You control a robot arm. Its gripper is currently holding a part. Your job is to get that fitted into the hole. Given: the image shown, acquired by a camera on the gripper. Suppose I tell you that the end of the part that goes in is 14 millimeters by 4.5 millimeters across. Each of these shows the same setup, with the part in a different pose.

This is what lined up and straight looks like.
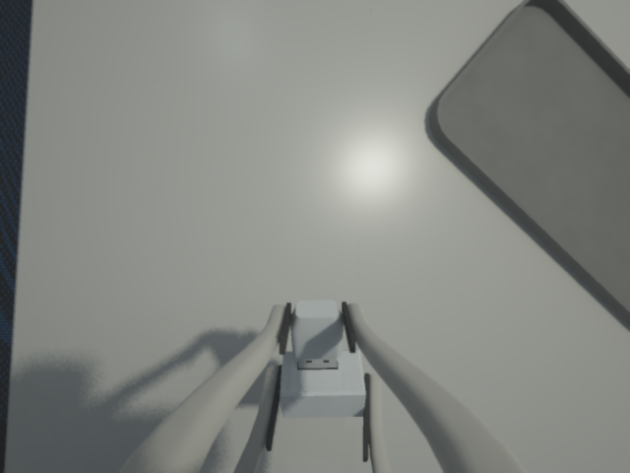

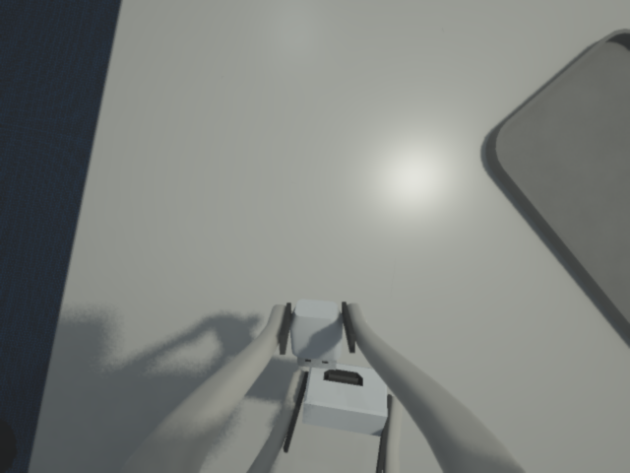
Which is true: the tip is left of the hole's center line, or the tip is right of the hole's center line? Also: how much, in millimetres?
left, 10.4 mm
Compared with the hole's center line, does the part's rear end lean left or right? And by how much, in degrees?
left, 4°
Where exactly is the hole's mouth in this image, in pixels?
(343, 376)

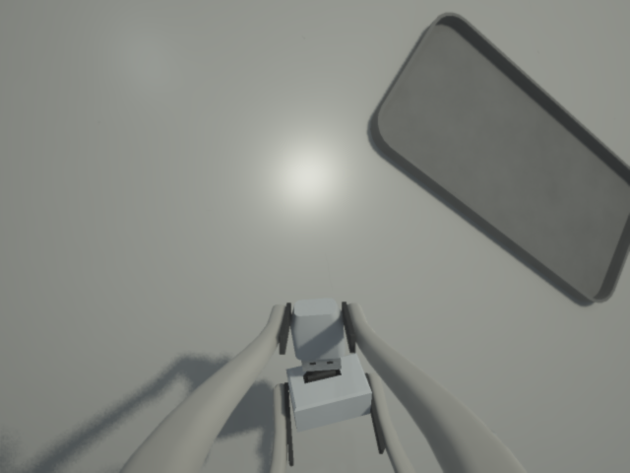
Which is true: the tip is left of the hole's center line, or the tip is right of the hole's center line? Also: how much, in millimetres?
right, 0.3 mm
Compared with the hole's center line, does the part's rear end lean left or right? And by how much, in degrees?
left, 3°
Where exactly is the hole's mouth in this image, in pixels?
(321, 373)

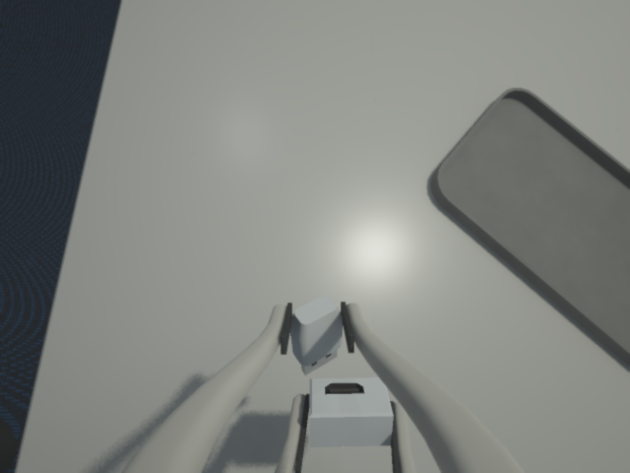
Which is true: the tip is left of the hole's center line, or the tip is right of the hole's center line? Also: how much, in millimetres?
left, 9.7 mm
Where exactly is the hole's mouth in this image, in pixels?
(344, 388)

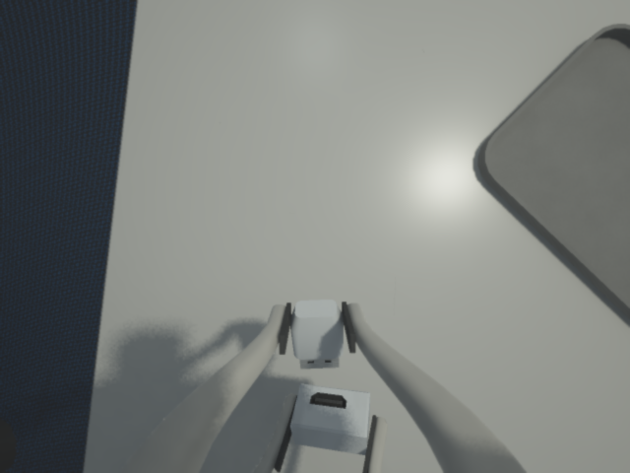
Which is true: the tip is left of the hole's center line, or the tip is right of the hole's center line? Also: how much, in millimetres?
left, 1.7 mm
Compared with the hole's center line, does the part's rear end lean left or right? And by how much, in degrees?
right, 2°
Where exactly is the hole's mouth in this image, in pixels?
(328, 400)

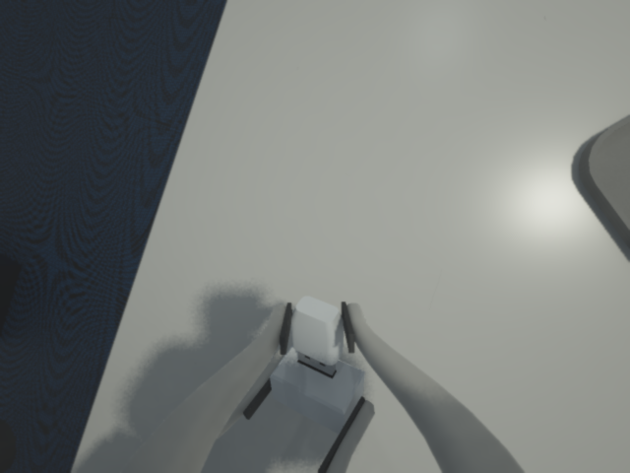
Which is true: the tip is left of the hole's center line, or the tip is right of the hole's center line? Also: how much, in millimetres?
right, 0.1 mm
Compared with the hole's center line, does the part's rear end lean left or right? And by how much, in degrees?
0°
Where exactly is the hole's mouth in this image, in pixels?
(317, 364)

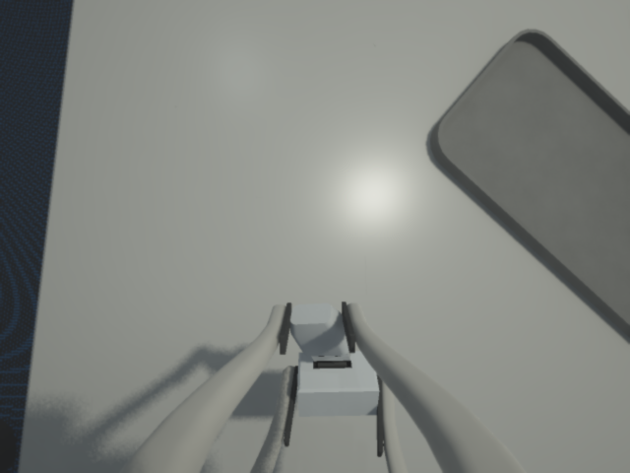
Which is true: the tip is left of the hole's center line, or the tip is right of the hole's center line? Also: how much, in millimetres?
right, 0.1 mm
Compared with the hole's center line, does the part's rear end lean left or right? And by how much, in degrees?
left, 14°
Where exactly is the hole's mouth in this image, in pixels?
(332, 362)

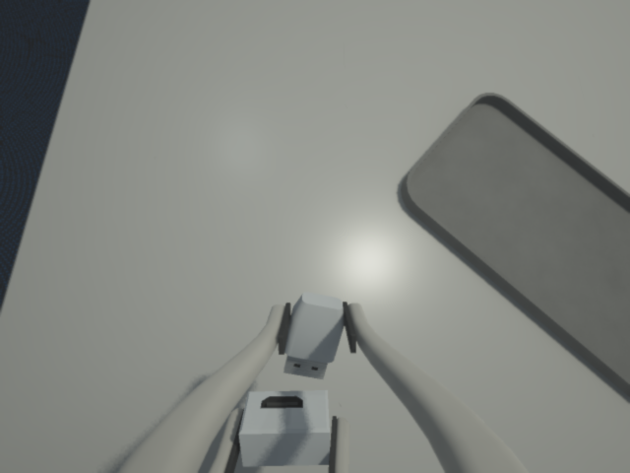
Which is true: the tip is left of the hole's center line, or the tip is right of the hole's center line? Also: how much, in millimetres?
right, 8.1 mm
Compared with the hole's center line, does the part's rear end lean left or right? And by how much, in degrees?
right, 14°
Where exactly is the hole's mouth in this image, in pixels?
(282, 402)
